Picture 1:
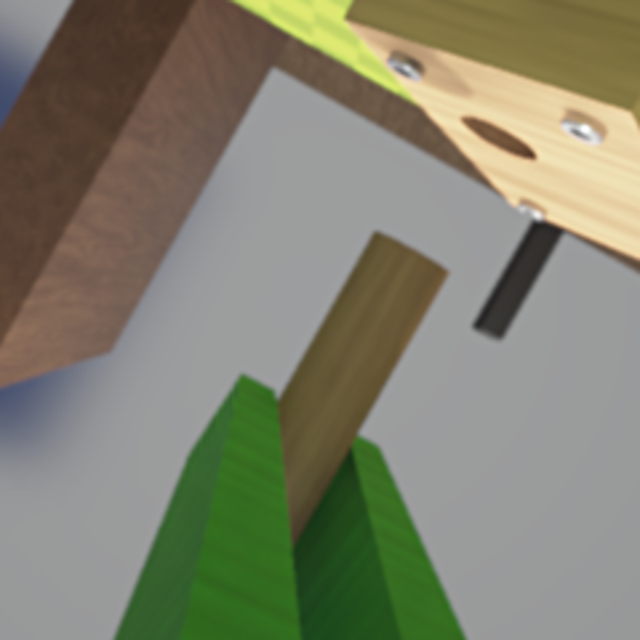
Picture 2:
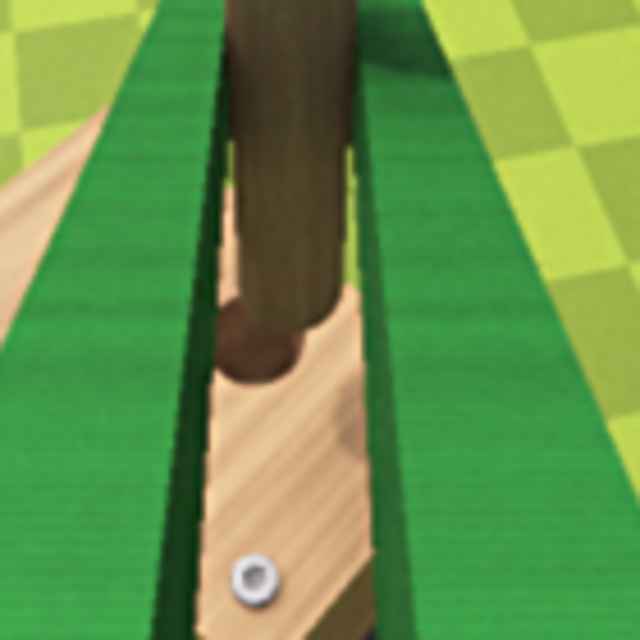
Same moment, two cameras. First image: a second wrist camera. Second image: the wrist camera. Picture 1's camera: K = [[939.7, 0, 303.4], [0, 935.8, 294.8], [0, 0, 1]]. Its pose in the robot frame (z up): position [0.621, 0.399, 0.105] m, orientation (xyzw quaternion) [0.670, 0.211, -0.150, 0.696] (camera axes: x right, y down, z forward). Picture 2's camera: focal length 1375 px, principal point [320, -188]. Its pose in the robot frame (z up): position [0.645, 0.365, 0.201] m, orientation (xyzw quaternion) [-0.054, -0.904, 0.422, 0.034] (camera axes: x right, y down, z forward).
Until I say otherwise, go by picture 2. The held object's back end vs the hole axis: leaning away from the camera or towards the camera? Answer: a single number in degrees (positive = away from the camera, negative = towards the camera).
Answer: 0
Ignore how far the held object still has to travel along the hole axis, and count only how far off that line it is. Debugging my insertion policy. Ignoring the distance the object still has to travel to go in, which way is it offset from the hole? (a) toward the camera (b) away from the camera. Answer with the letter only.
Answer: a
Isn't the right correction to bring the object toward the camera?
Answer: No
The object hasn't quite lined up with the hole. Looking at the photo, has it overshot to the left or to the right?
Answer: It has overshot to the right.
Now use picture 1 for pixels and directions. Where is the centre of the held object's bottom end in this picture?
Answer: [411, 251]
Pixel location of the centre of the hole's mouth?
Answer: [498, 138]
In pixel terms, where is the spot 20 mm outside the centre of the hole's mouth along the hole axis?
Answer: [407, 298]
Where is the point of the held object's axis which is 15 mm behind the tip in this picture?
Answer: [340, 377]
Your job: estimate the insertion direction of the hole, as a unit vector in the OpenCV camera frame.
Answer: [0.49, -0.87, -0.01]
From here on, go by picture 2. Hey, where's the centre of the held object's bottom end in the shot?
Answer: [290, 284]
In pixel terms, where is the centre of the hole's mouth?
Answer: [255, 338]
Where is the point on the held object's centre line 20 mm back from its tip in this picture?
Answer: [290, 136]
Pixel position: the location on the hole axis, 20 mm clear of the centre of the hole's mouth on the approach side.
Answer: [251, 213]
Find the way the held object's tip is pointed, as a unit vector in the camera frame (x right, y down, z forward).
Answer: [-0.02, 0.77, 0.64]
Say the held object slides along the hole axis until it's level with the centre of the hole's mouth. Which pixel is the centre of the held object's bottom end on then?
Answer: [290, 379]
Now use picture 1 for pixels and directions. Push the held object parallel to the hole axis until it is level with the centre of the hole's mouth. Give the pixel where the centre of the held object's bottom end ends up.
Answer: [487, 119]
